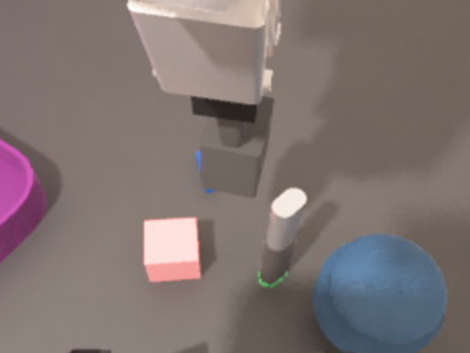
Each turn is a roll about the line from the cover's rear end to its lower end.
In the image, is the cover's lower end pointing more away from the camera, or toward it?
away

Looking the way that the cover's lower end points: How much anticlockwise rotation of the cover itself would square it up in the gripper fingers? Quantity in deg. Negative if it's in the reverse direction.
3.5
